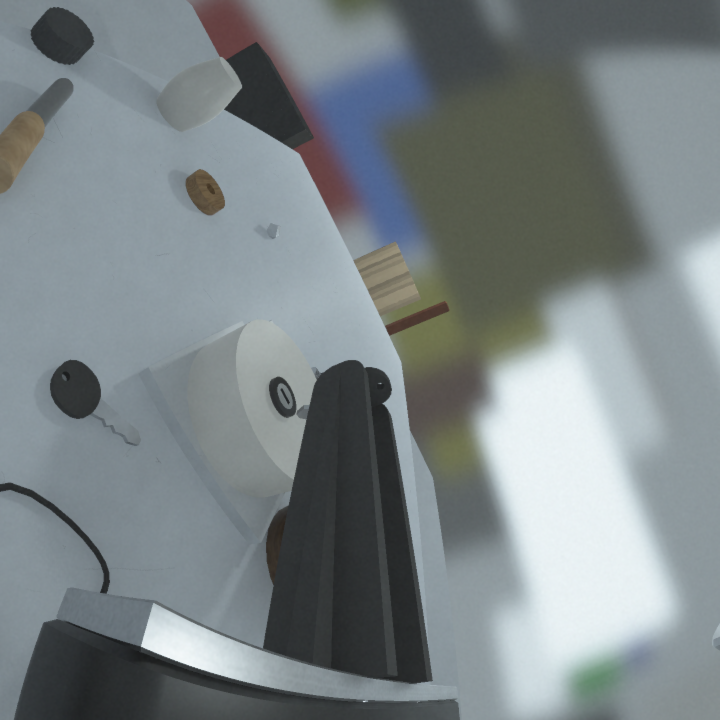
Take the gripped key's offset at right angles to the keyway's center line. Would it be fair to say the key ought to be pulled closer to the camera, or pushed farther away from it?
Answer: pushed

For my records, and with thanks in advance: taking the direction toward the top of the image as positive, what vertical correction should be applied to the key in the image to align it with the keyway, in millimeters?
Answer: +11.2 mm

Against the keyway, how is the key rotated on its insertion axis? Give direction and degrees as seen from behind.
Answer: Anticlockwise 25°

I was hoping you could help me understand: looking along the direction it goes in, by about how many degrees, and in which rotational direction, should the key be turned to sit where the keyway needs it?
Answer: 25° clockwise
